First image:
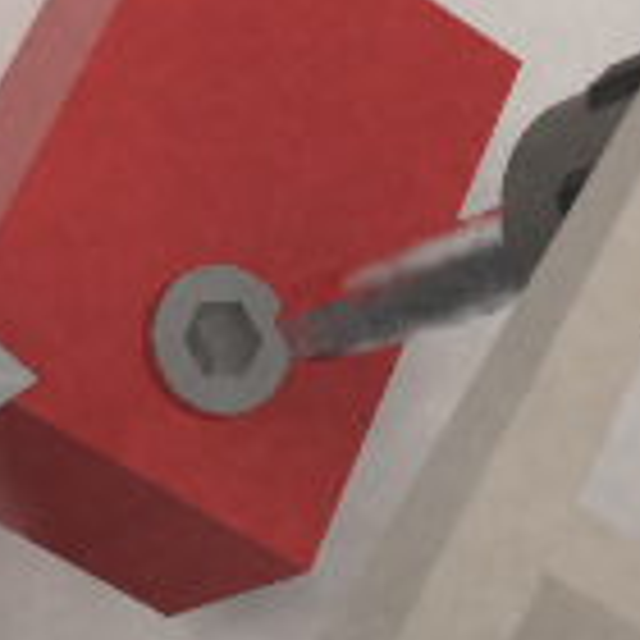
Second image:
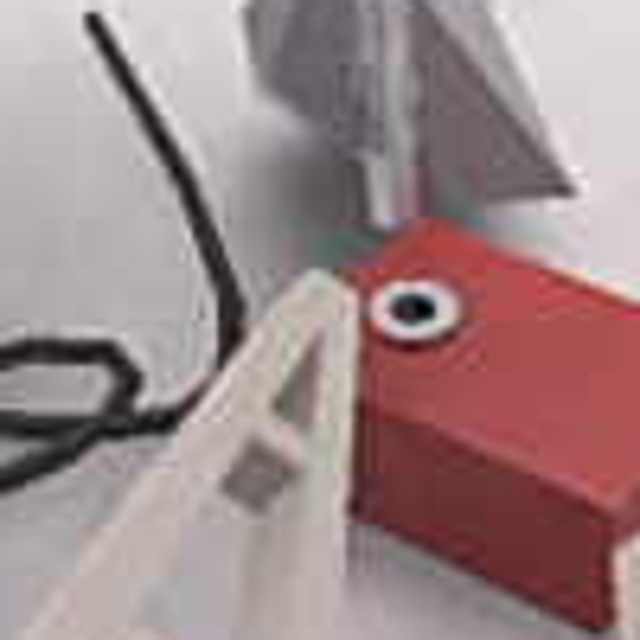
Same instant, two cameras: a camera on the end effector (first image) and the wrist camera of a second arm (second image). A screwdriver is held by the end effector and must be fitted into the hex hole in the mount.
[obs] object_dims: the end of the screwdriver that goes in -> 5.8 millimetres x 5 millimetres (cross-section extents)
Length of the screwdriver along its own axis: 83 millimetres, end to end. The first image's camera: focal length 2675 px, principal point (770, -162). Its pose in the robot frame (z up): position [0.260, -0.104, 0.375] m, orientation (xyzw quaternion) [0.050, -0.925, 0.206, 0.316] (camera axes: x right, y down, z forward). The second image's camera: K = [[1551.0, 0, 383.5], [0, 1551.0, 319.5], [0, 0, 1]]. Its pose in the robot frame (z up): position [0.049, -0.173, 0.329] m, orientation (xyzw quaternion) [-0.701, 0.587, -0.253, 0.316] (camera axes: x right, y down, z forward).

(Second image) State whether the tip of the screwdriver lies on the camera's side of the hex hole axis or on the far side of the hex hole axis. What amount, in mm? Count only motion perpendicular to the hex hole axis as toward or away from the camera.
Far side, 0.5 mm
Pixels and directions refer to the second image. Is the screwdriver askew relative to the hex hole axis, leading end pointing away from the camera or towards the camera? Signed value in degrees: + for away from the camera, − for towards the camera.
-3
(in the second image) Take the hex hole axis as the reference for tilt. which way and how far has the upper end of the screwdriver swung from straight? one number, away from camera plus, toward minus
+3°
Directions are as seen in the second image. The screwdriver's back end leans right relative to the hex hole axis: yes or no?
No
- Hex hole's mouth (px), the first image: (223, 338)
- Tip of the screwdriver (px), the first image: (311, 323)
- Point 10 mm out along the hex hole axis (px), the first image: (293, 305)
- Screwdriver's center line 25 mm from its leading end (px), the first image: (507, 256)
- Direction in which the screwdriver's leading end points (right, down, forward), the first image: [-0.58, 0.29, 0.76]
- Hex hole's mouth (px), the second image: (413, 308)
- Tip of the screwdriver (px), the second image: (396, 217)
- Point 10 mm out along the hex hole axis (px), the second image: (413, 241)
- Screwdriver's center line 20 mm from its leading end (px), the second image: (381, 57)
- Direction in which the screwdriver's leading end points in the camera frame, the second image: [0.08, 0.77, 0.63]
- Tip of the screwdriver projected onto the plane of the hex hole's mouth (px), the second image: (398, 305)
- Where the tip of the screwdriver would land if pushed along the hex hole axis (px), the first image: (218, 365)
